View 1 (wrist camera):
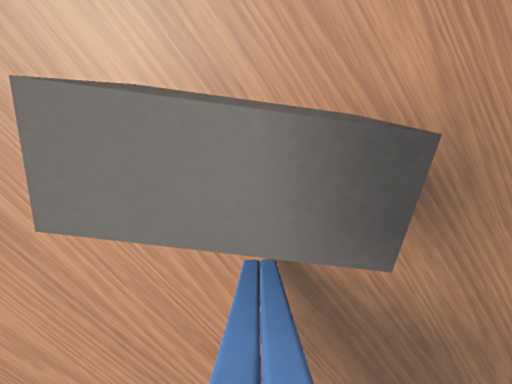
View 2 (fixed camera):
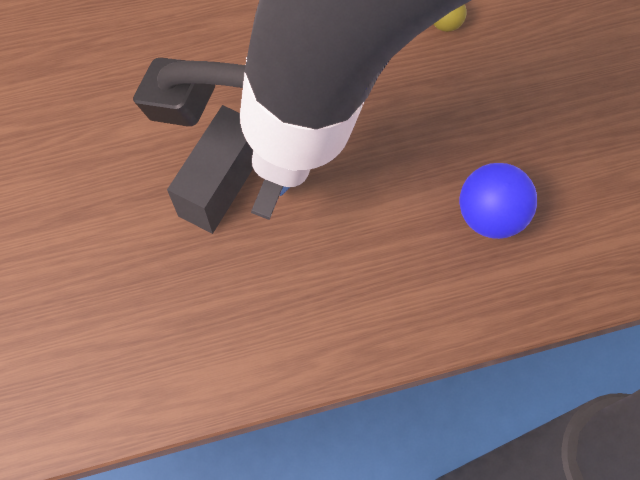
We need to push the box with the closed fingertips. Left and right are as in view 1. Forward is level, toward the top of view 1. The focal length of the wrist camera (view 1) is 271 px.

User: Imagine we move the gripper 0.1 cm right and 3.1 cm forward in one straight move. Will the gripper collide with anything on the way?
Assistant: Yes.

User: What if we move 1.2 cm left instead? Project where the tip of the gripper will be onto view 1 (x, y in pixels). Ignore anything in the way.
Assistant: (229, 267)
